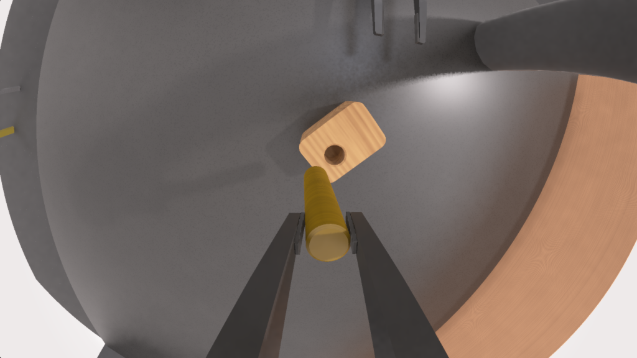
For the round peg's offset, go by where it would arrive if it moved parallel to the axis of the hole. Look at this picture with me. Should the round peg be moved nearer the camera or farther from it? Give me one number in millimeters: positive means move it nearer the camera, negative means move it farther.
+6.1 mm
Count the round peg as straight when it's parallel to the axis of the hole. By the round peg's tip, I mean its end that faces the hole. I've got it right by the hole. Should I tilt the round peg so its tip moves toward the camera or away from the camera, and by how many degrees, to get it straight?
Tip toward the camera, 2°
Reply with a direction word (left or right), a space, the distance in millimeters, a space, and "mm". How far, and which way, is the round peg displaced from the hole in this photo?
left 21.0 mm
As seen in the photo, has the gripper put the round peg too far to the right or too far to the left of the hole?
It has put it too far to the left.
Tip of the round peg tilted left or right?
Left
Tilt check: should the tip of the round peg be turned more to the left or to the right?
right
